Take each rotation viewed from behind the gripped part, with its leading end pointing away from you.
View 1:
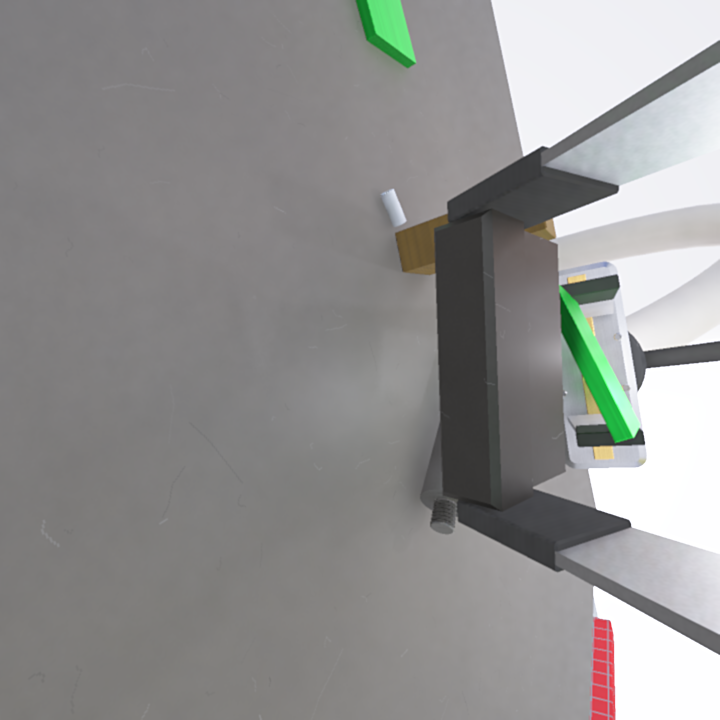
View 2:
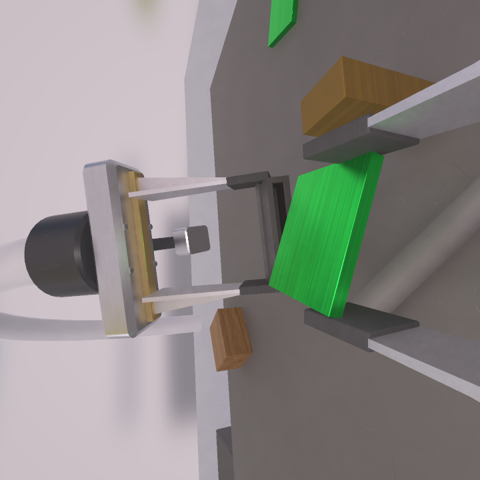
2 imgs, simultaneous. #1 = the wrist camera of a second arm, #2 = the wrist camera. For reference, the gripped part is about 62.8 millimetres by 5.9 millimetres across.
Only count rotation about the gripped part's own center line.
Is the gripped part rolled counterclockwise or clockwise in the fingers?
Clockwise
